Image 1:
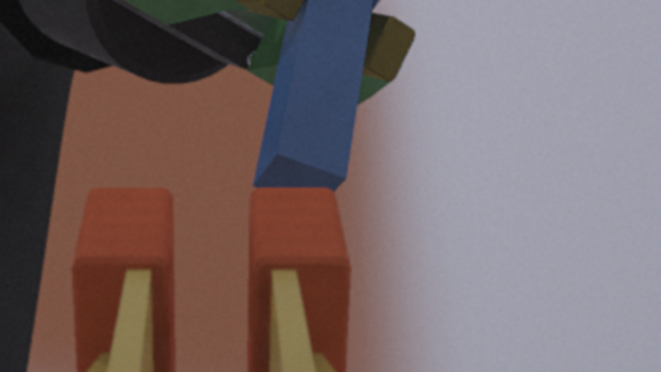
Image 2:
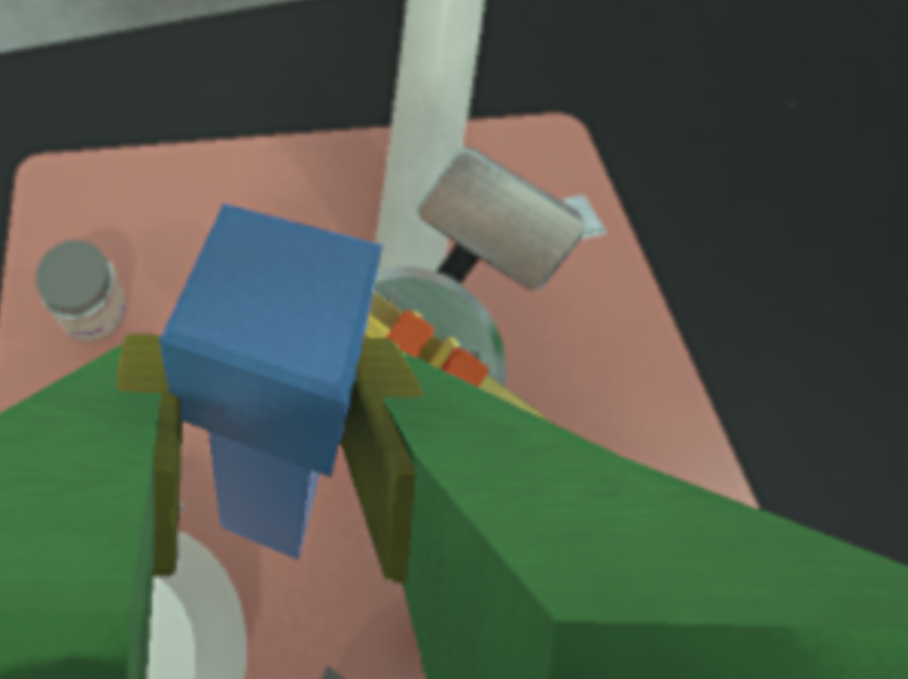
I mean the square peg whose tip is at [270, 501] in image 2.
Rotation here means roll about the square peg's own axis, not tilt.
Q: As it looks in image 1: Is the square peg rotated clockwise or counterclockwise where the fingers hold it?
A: counterclockwise
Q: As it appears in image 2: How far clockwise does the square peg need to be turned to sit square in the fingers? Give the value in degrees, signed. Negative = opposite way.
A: -21
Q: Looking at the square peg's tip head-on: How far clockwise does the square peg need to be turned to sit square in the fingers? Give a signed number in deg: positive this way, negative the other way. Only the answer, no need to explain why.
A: 21
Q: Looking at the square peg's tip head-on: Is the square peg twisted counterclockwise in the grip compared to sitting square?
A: yes
